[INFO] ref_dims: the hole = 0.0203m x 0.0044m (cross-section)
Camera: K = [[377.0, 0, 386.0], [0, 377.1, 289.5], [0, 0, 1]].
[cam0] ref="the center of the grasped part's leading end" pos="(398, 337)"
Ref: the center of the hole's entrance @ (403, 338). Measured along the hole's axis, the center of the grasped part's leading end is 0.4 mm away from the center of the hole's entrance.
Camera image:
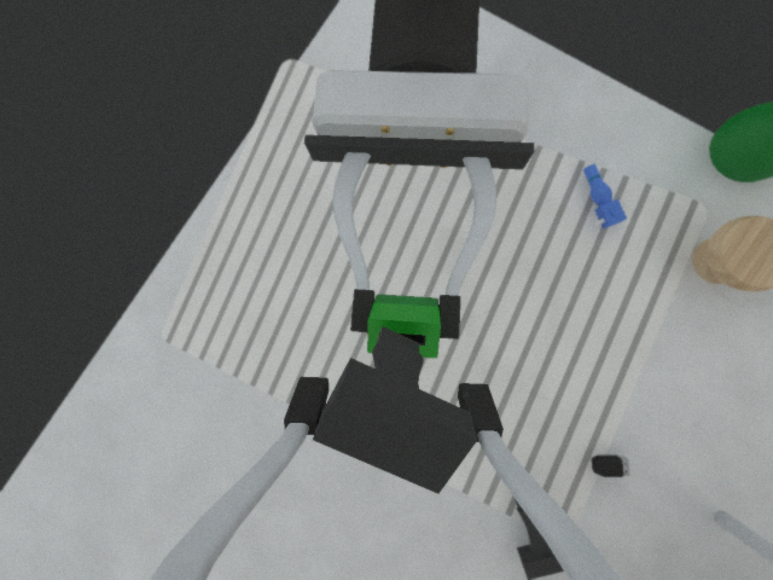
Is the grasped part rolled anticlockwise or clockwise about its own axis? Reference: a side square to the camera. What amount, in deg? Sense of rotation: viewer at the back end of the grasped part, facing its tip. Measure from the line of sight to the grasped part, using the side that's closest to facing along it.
clockwise, 24°
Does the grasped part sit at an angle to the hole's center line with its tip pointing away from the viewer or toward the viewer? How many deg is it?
away, 2°
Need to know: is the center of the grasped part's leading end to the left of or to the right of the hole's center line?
left
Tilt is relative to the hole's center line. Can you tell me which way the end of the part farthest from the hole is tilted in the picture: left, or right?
Right
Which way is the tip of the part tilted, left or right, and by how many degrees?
Left, 2 degrees
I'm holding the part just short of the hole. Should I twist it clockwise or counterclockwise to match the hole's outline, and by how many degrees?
Counterclockwise, 24 degrees.
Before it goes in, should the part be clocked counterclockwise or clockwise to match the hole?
counterclockwise
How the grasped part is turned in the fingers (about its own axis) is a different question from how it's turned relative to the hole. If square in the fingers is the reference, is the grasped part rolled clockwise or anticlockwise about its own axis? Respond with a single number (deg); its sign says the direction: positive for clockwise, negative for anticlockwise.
24
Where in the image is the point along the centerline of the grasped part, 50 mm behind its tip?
(395, 399)
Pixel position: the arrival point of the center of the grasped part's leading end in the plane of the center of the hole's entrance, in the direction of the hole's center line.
(399, 337)
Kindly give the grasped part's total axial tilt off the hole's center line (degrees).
3°
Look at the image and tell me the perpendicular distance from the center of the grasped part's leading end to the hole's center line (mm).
2 mm
